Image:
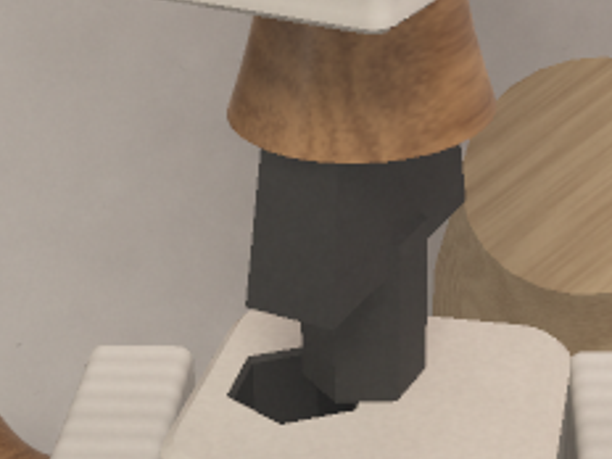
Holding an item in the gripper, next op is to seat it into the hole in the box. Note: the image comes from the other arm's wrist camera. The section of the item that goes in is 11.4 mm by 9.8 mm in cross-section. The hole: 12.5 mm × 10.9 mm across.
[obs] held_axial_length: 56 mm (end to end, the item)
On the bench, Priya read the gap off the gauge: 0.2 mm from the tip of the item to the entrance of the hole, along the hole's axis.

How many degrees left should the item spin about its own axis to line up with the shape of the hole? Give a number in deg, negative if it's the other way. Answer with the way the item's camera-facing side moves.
-15
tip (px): [364, 373]
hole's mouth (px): [300, 382]
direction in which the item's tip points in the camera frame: [-0.02, 0.92, 0.40]
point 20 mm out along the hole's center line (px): [295, 182]
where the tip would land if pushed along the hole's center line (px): [364, 375]
